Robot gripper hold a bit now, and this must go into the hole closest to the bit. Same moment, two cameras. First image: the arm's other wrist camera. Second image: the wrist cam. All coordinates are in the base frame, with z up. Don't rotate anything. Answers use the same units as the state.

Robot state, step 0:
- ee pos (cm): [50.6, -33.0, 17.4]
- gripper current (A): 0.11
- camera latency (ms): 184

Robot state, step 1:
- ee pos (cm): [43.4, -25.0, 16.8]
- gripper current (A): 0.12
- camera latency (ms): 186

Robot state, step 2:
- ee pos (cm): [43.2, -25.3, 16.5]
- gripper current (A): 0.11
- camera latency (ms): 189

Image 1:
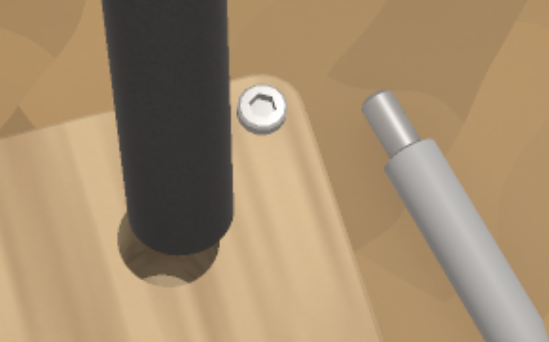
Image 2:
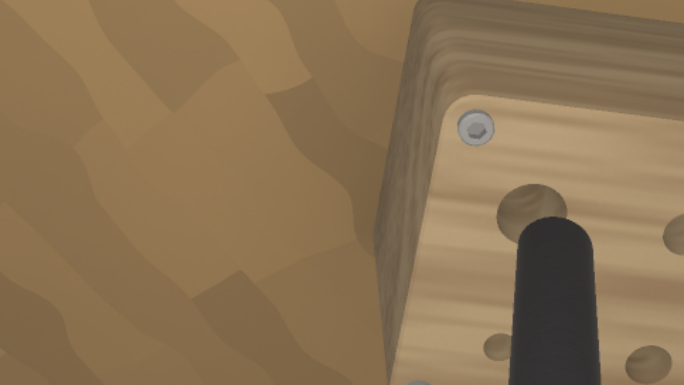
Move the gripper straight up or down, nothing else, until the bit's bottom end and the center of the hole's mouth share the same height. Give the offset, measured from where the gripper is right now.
[0.0, 0.0, -1.0]
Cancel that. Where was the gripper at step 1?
[43.4, -25.0, 16.8]
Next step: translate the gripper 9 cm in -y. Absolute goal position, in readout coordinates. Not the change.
[43.2, -34.3, 16.5]
